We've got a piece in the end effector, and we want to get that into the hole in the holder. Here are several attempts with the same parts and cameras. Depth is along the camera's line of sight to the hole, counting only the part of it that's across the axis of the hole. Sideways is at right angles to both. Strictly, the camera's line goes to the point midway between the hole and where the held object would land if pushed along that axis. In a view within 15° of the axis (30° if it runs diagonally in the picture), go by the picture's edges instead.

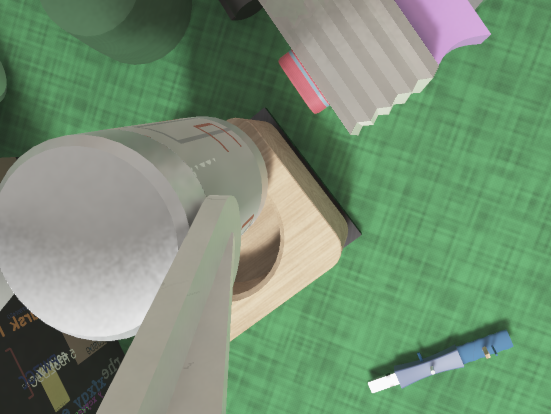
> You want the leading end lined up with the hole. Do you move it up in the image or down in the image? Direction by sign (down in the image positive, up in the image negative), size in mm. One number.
20
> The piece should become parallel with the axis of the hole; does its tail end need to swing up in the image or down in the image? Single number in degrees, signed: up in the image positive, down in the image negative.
5.1
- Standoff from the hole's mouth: 6 mm

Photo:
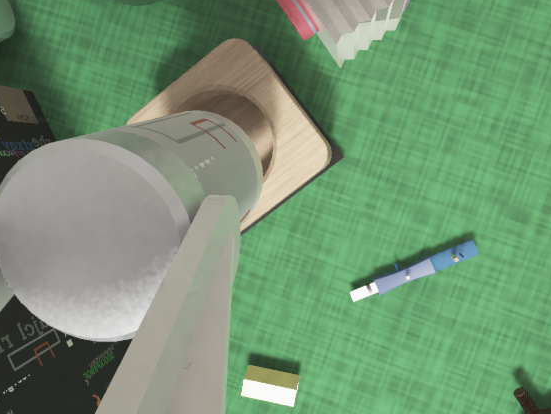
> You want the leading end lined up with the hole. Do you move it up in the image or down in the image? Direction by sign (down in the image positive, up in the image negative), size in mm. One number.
-10
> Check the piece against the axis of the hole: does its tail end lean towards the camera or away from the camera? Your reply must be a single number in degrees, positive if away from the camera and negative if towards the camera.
1.2
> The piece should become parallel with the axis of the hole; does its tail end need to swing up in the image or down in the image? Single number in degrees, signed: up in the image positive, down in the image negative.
9.4
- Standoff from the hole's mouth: 29 mm

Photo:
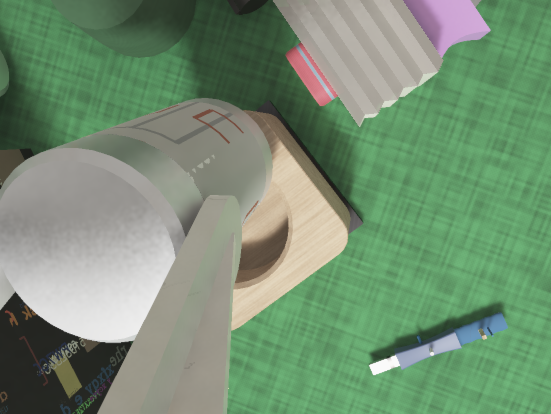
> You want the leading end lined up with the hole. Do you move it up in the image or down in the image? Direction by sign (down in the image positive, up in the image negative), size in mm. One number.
23
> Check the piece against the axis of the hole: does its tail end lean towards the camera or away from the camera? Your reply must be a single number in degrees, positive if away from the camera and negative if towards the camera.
8.3
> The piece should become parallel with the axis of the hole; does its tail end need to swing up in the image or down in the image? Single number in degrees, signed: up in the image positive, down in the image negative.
8.9
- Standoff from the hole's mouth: 13 mm

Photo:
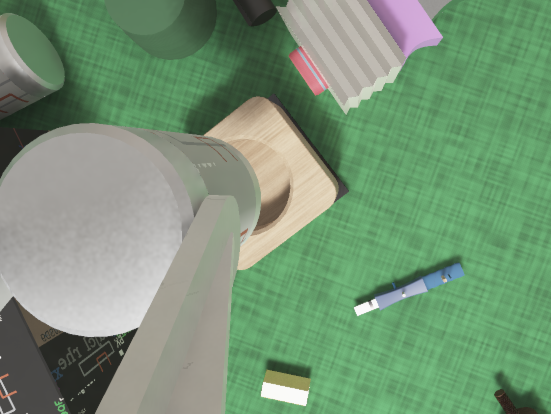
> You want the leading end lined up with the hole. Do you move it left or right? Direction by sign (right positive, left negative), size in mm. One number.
0
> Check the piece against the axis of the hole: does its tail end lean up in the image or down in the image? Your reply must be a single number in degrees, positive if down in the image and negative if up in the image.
0.0
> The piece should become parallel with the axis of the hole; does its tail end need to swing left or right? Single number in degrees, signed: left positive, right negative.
0.0
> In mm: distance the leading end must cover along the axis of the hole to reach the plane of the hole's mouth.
Unclear when looking along the axis: roughly 53 to 78 mm. A look from the side would settle it.

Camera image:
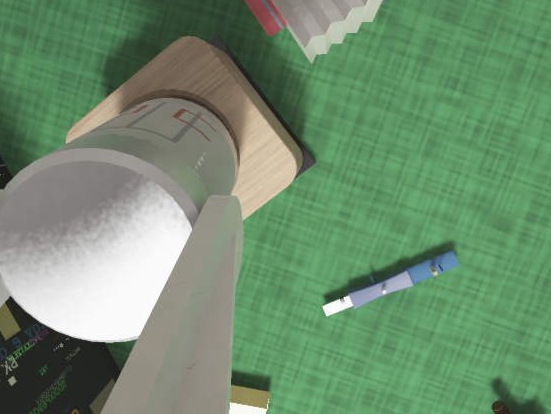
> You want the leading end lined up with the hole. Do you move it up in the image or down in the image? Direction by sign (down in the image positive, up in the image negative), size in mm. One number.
-1
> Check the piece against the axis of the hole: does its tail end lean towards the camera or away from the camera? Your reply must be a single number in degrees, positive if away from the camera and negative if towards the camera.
-2.8
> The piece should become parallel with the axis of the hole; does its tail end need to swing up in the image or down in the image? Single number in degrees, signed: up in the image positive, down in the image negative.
10.9
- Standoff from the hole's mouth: 7 mm

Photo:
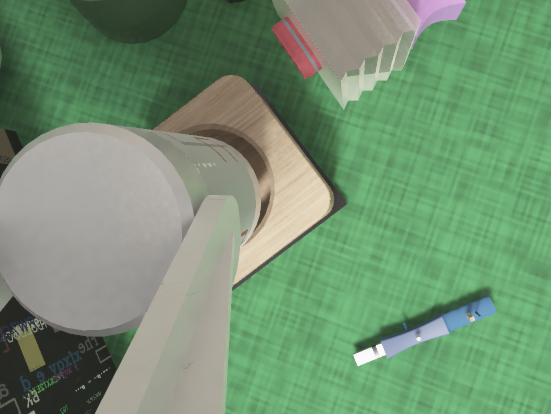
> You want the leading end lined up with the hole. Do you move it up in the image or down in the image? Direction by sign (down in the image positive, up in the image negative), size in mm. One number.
-4
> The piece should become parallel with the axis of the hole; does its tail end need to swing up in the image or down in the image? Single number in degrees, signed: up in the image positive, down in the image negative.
5.3
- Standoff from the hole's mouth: 10 mm

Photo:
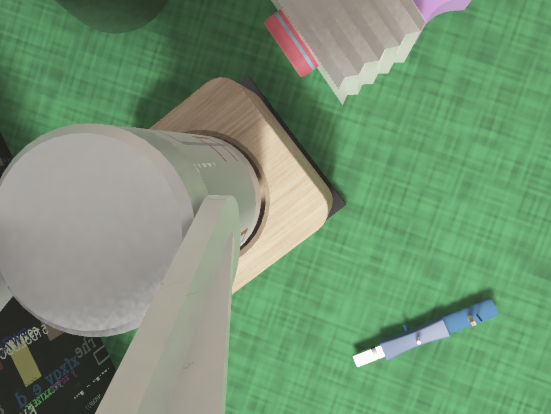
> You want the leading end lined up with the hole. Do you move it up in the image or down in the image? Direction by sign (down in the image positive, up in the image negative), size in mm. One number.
1
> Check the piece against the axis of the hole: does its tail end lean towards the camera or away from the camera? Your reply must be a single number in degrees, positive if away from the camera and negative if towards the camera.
0.0
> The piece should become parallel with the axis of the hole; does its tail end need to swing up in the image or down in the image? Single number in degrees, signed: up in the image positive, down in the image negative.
0.1
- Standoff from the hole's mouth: 2 mm

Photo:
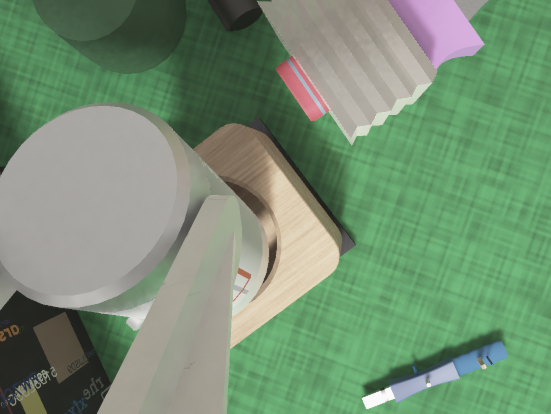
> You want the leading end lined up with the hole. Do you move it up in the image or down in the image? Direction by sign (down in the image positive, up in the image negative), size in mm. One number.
-3
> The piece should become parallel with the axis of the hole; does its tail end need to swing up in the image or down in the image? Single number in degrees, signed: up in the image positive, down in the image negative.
-19.6
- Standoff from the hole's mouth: 7 mm
